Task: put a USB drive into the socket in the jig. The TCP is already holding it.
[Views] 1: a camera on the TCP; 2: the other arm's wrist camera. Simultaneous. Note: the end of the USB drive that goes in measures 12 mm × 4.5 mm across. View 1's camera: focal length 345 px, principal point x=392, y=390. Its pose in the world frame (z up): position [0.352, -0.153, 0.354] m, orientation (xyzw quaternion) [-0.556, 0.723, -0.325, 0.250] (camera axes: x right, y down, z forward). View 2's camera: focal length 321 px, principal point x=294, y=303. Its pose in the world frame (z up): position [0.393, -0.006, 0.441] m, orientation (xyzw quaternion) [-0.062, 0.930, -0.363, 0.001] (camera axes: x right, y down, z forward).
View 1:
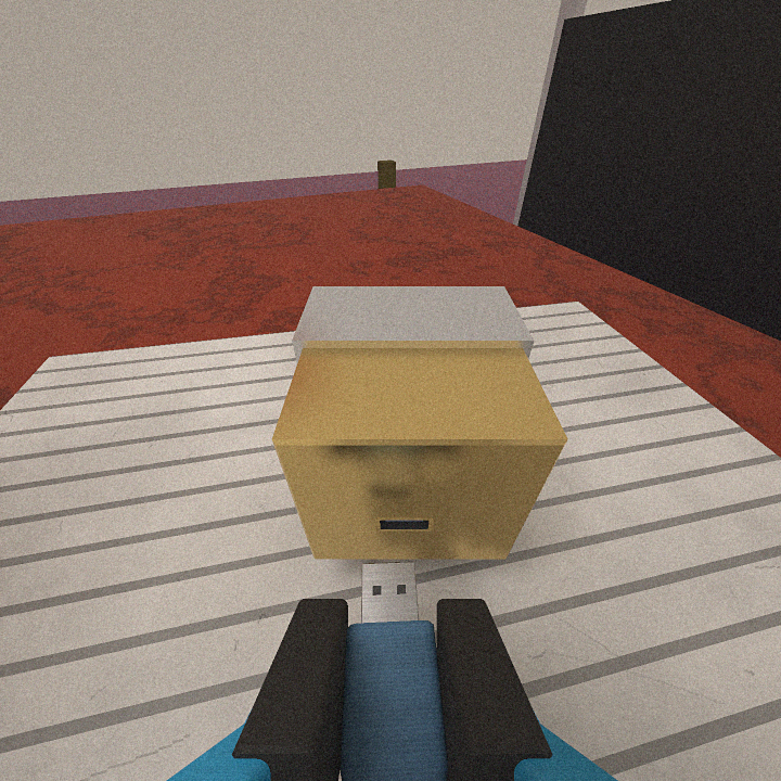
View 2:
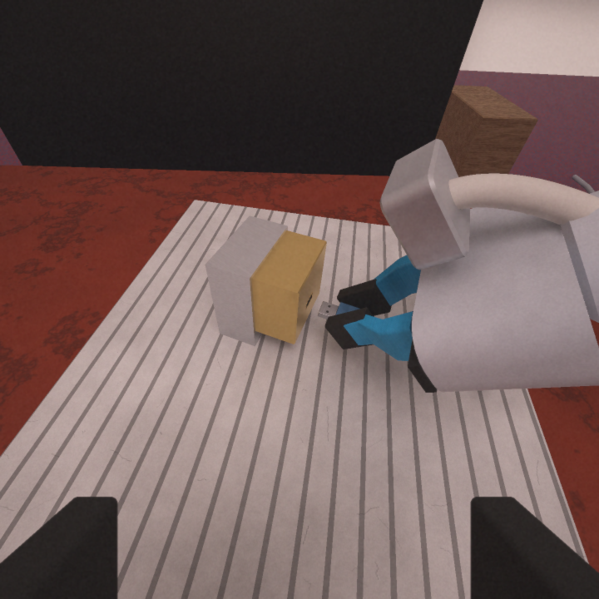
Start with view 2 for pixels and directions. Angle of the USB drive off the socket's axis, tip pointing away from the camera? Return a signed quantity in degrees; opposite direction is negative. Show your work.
If it were straight, the USB drive would be seen about 82° from end-on
It's seen about 87° from end-on
Its tail end leans 87 - 82 = 5° away from the camera, so its tip points towards the camera
Answer: -5
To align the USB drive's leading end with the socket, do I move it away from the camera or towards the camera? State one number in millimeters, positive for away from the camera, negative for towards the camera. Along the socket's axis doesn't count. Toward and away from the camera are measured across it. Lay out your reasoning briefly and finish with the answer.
View 2: tip at x=320, y=308, socket at x=309, y=300
View 1: tip at x=388, y=565, socket at x=404, y=524
Let g be the gap along the axis, d the offset away from view 2's camera, and s the offset downward in view 2
s ≈ 3.1 mm
In view 2 it looks 9.2 mm out along the axis: 0.98 g + 0.18 d = 9.2
In view 1 it looks -4.0 mm across the axis (right is positive): 0.64 d - 0.77 s = -4.0
Solving: g = 9.9 mm, d = -2.5 mm
Answer: 2.5
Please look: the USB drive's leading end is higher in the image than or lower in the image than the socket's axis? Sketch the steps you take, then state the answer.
Tip at x=320, y=308, socket at x=309, y=300
Gap along the axis ≈ 9.8 mm
Pushed straight in, it lands at x=307, y=304
Its miss has a component of 4.2 px down in the image
Scale that way ≈ 1.37 px/mm
Offset = 4.2 / 1.37 = 3.1 mm
Answer: Lower
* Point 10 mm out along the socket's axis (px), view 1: x=405, y=565
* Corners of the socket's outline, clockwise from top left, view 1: x=379, y=520, x=429, y=520, x=427, y=529, x=380, y=529
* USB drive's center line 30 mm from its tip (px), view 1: x=394, y=751
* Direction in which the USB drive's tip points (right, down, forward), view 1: [-0.04, -0.71, 0.70]
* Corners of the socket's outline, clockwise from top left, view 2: x=312, y=292, x=311, y=297, x=306, y=308, x=306, y=304
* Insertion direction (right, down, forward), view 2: [-0.93, -0.30, 0.22]
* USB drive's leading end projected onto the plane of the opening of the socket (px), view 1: x=388, y=525
